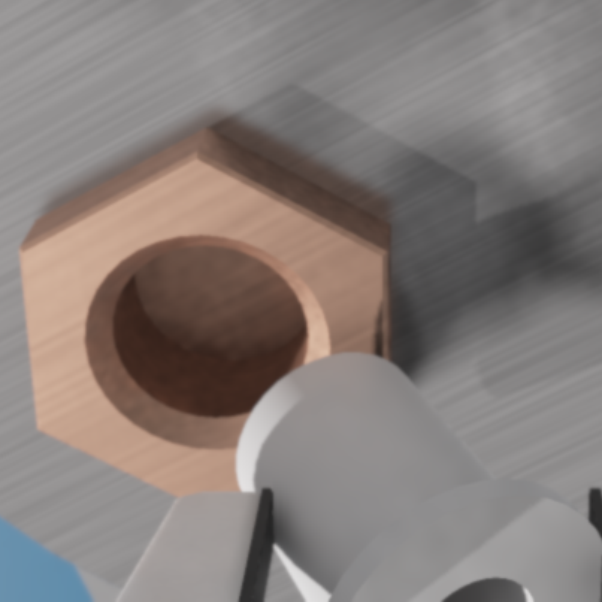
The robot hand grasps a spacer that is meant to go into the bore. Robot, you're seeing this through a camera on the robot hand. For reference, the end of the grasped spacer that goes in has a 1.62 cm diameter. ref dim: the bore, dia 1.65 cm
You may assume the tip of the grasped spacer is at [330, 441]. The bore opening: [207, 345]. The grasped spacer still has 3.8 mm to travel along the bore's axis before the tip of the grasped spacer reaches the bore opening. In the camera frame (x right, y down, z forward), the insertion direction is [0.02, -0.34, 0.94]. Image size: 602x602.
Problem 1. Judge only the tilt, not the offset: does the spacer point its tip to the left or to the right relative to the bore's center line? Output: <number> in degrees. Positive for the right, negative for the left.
-26

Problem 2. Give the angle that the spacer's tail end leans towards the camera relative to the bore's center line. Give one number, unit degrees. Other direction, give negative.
6

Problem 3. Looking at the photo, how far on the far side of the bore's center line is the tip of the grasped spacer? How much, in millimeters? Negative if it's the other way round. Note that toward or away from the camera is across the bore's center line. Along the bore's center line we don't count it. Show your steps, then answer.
Tip at [330, 441], bore at [207, 345]
Gap along the axis ≈ 3.8 mm
Pushed straight in, it lands at [334, 415]
Its miss has a component of 43.4 px further from the camera
Scale that way ≈ 10.34 px/mm
Offset = 43.4 / 10.34 = 4.2 mm
Answer: 4.2
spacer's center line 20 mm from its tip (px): [440, 592]
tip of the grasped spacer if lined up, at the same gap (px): [199, 370]
